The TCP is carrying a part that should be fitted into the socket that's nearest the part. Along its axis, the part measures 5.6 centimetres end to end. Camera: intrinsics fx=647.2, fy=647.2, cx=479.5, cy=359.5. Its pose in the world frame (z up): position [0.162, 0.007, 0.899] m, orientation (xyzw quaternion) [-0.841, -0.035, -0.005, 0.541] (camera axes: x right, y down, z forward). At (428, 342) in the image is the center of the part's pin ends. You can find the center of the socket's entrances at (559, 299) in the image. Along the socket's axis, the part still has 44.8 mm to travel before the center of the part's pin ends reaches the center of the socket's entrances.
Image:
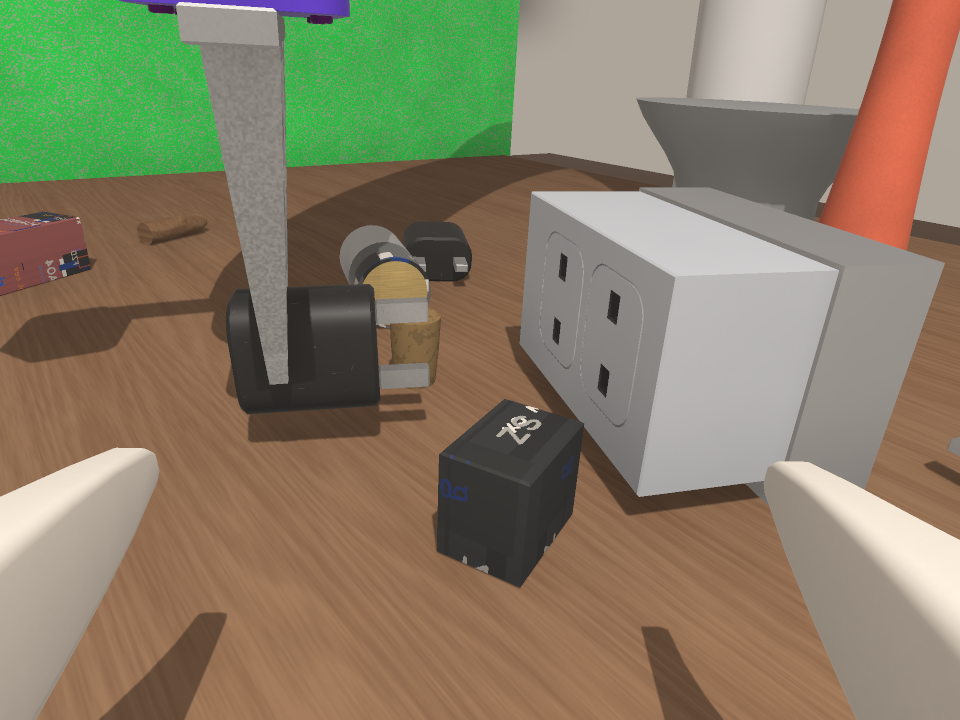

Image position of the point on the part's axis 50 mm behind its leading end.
(259, 351)

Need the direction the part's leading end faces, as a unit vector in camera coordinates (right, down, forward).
[0.99, -0.06, 0.15]

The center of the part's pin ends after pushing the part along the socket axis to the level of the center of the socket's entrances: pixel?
(564, 334)

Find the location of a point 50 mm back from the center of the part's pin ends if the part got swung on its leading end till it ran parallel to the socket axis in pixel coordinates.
(256, 352)

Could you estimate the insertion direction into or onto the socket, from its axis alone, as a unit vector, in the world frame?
[0.95, 0.30, 0.00]

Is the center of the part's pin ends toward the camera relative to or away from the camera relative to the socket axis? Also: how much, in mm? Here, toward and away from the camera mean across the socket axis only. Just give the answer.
toward, 3.2 mm

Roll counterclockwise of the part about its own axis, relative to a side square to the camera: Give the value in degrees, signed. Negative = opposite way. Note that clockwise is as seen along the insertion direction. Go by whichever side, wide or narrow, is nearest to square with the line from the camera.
-25

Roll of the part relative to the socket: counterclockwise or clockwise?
clockwise

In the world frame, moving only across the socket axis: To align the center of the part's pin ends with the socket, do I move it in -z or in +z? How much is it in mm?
+z, 9.4 mm

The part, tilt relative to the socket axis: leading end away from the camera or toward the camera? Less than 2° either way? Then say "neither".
toward

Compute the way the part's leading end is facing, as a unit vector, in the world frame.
[0.98, 0.21, 0.03]

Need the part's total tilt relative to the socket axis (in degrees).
6°
